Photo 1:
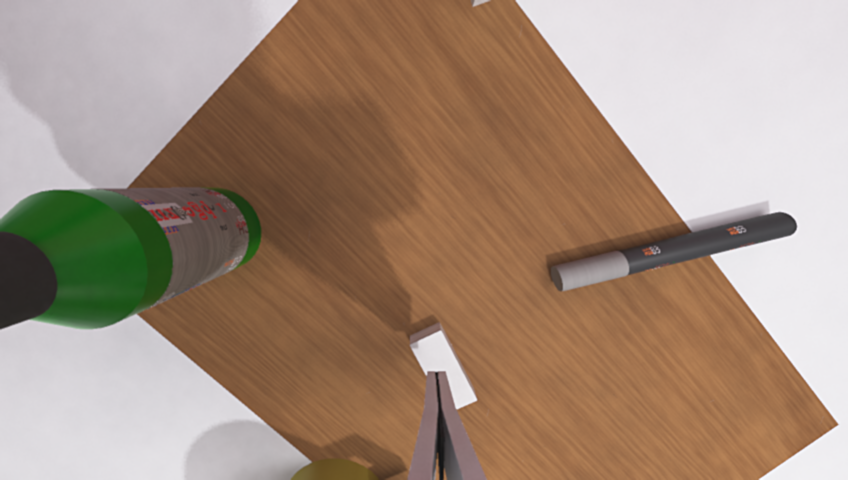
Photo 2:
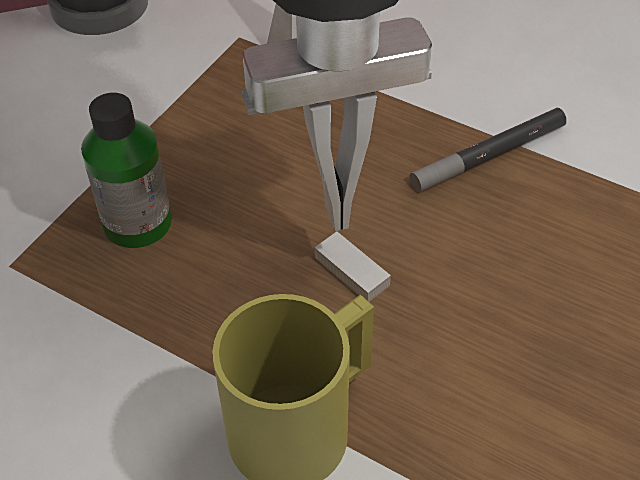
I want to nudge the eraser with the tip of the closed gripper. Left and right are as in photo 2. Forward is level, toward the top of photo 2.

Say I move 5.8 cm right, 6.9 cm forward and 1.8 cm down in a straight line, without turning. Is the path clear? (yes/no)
yes
